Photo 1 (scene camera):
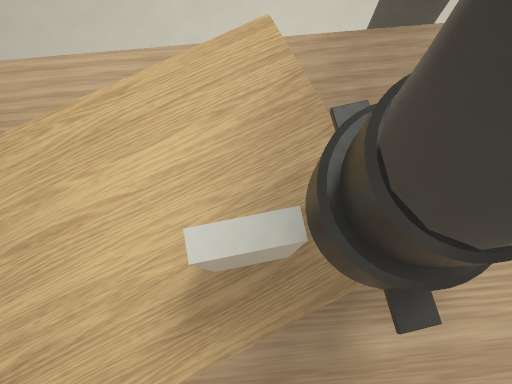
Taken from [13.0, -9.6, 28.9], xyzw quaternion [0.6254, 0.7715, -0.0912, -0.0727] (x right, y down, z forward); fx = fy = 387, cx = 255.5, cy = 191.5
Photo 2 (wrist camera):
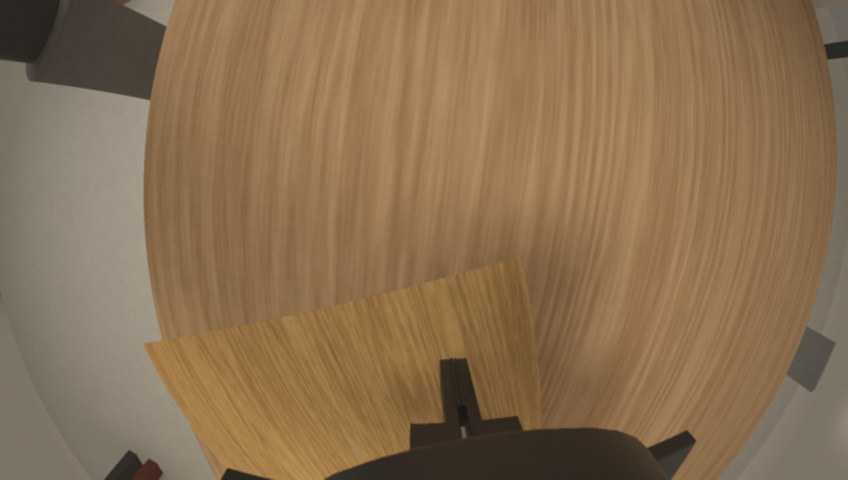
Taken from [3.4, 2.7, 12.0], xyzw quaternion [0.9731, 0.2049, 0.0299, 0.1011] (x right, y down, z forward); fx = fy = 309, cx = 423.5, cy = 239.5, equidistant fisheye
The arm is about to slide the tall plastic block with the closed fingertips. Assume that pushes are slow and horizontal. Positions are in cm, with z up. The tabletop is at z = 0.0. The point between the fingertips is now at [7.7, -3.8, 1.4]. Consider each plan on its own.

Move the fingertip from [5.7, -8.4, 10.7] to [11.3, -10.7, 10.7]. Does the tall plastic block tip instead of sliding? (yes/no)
yes

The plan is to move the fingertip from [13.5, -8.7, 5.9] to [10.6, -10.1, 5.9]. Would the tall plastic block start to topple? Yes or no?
Yes
